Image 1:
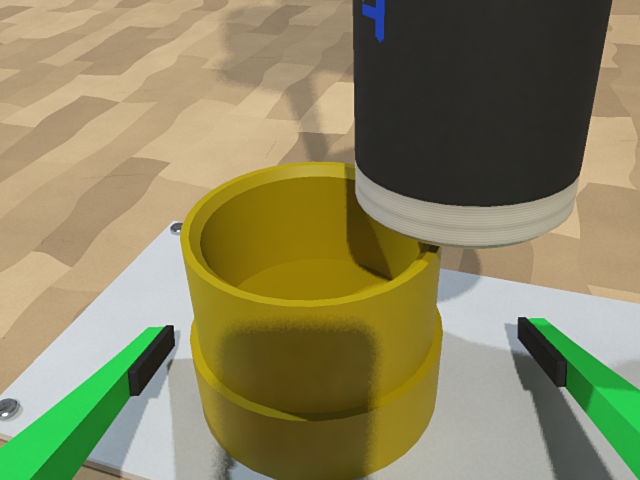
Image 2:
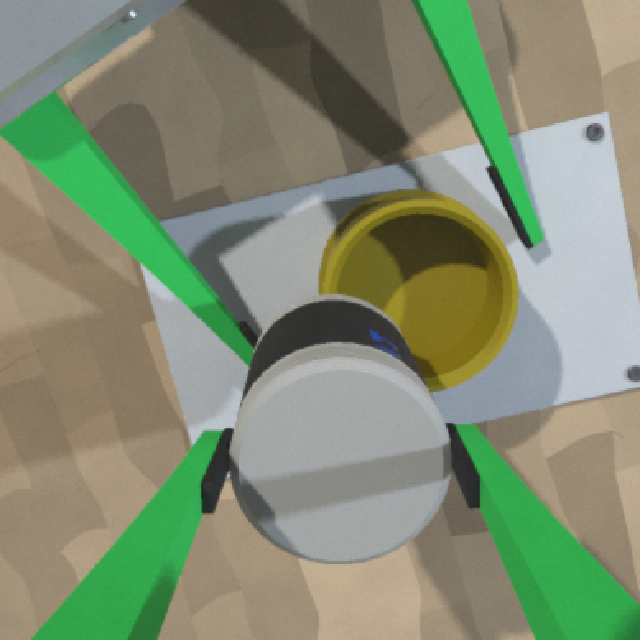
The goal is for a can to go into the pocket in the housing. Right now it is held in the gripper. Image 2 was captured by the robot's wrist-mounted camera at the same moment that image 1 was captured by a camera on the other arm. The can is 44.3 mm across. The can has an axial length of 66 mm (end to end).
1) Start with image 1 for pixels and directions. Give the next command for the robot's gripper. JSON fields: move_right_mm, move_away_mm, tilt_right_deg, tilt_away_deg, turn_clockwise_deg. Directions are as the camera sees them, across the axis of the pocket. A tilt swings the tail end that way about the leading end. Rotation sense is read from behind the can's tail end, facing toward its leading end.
{"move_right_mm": -30.9, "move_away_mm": -6.5, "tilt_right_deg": 1, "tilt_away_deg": -3, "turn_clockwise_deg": 0}
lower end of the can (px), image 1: (461, 198)
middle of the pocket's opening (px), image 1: (311, 222)
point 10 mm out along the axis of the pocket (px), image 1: (309, 179)
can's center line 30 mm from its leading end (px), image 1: (473, 54)
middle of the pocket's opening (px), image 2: (420, 298)
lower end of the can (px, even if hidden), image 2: (331, 371)
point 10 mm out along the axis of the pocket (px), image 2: (424, 304)
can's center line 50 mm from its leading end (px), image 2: (338, 438)
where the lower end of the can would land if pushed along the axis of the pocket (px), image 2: (331, 368)
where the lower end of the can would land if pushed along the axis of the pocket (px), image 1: (460, 209)
